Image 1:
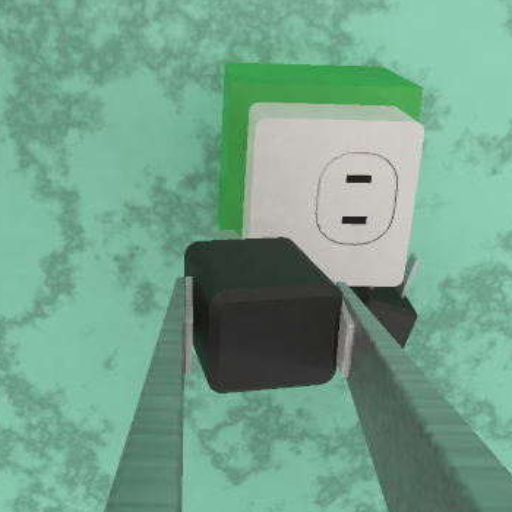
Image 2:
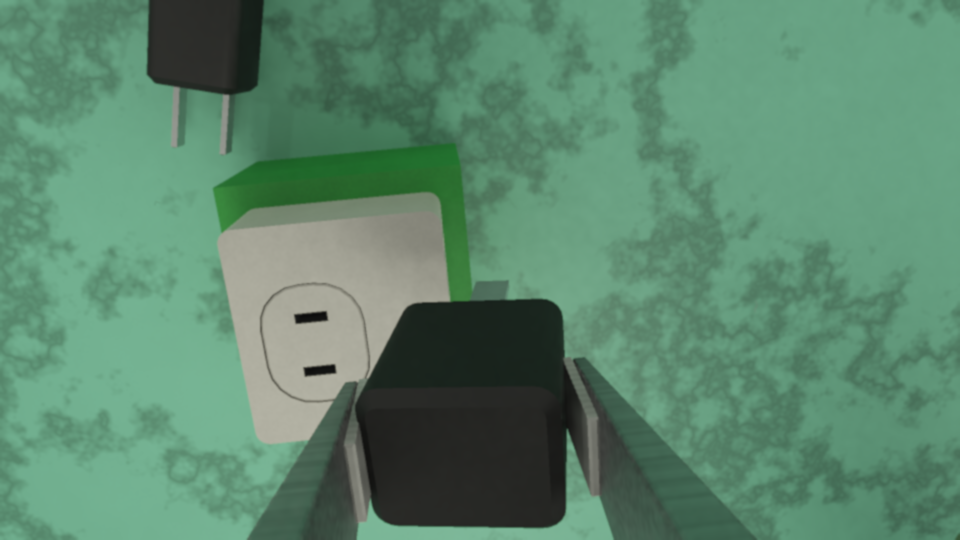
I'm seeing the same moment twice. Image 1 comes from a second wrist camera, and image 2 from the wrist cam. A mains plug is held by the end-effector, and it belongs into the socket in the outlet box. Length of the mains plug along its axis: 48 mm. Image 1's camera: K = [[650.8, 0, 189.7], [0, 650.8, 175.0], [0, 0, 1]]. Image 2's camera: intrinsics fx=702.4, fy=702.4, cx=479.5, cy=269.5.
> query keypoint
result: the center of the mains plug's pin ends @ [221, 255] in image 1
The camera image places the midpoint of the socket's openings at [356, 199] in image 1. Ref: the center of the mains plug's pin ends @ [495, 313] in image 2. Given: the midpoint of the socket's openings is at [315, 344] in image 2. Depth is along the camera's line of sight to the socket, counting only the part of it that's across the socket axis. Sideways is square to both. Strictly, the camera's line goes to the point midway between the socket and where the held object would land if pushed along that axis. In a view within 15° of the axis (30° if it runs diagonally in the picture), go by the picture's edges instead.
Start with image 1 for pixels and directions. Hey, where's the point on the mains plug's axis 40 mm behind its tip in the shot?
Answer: [266, 324]
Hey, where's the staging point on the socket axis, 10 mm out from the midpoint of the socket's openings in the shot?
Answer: [365, 212]
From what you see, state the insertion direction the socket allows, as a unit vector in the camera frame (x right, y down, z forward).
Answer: [0.00, -0.31, 0.95]
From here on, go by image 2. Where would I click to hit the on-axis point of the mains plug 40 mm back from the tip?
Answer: [467, 434]
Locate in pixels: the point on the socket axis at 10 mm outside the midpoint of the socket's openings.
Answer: [307, 363]
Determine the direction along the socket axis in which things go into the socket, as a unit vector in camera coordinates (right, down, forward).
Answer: [-0.06, -0.29, 0.95]
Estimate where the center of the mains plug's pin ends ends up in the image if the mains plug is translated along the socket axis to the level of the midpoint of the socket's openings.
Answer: [488, 284]
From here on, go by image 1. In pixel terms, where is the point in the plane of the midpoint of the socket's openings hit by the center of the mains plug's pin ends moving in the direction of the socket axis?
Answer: [218, 228]
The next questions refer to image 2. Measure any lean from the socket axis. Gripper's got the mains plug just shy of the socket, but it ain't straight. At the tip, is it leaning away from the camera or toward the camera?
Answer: Toward
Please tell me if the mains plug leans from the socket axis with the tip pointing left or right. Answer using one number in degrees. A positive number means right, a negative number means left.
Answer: 10
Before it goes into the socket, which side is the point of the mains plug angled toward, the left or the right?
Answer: It's angled toward the right.
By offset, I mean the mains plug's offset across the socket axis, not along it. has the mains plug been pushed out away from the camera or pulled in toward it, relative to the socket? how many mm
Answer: pulled in toward the camera, 18.8 mm
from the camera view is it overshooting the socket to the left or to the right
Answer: to the right
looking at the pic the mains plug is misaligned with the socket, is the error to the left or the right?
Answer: to the right
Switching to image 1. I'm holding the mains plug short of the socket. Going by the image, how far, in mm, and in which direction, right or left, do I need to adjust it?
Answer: 40.0 mm, right
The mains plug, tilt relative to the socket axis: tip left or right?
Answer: left
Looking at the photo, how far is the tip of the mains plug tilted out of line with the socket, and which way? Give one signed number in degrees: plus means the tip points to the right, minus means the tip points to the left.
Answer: -11°
